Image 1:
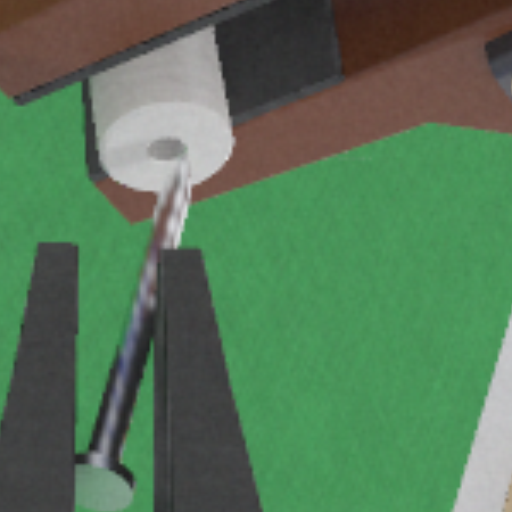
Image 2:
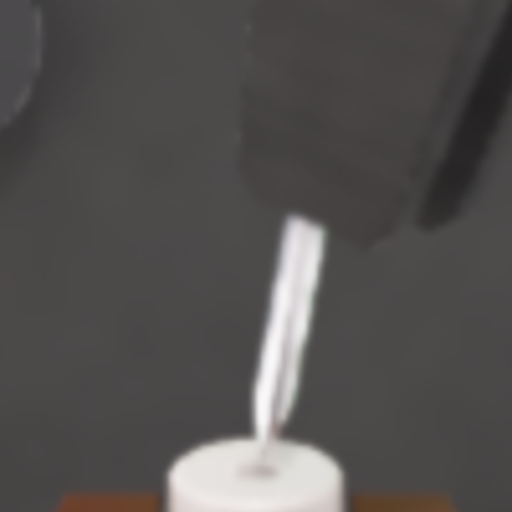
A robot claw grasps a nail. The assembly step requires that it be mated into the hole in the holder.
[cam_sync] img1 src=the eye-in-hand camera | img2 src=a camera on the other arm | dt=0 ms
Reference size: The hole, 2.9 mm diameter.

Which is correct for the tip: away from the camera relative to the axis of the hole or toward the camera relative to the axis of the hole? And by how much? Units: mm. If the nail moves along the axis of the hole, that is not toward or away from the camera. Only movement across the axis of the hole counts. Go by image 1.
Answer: toward, 1.1 mm

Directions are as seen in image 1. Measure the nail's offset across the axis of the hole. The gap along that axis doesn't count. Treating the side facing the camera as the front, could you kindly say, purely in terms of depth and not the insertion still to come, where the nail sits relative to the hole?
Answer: In front of it

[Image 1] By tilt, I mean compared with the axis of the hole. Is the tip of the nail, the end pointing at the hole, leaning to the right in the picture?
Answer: Yes

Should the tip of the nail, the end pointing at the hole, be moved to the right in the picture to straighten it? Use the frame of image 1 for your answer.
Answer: No

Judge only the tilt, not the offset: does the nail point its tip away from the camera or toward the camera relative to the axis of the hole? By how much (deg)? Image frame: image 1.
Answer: away, 3°
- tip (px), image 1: (186, 155)
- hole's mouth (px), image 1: (166, 151)
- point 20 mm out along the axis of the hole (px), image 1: (199, 357)
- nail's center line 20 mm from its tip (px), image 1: (130, 356)
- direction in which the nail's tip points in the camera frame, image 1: [0.24, -0.62, 0.75]
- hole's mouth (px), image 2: (255, 469)
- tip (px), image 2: (263, 456)
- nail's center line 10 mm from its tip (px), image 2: (291, 299)
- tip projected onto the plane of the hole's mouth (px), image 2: (263, 480)
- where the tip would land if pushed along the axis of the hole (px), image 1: (183, 139)

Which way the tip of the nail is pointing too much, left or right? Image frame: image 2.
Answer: It points too much to the left.

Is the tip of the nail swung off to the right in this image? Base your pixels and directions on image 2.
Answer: No.
